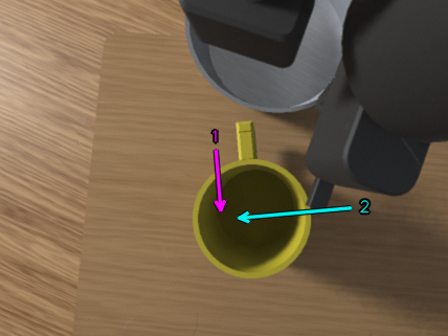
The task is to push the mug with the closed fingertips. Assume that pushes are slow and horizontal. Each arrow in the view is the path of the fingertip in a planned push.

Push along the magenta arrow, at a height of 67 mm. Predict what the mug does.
It slides, and turns counterclockwise by about 35° (seen from above).
